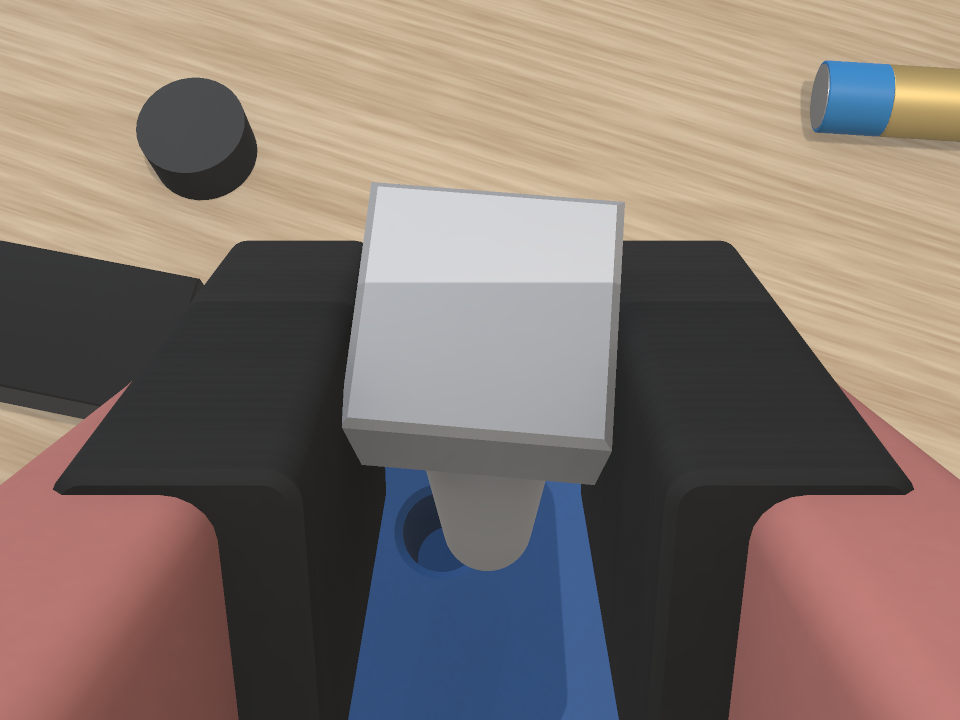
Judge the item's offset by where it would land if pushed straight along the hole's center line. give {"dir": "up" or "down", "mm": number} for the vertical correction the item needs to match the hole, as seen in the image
{"dir": "up", "mm": 3}

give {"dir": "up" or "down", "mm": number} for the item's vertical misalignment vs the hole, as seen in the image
{"dir": "down", "mm": 3}

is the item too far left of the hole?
no
